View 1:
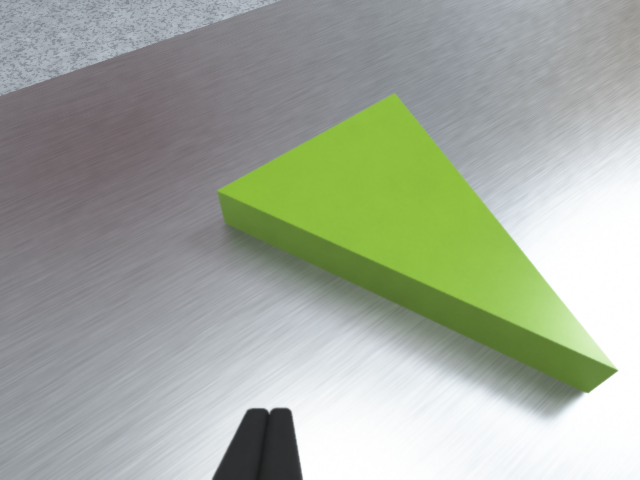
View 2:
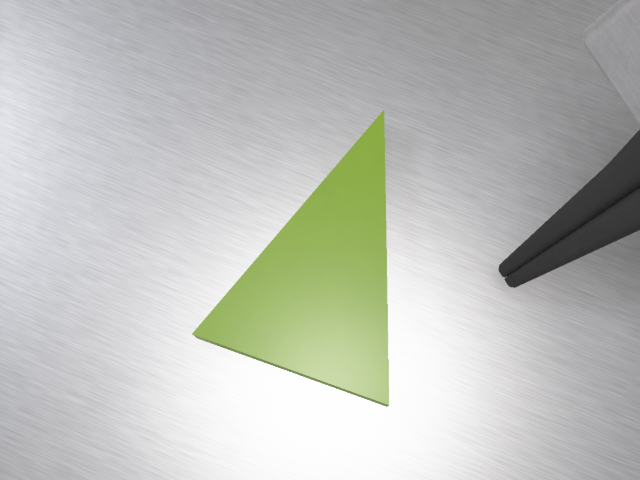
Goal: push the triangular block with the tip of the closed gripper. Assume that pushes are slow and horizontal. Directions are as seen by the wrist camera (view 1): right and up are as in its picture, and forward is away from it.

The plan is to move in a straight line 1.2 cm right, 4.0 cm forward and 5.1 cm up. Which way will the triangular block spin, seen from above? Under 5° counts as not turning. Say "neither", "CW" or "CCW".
CW
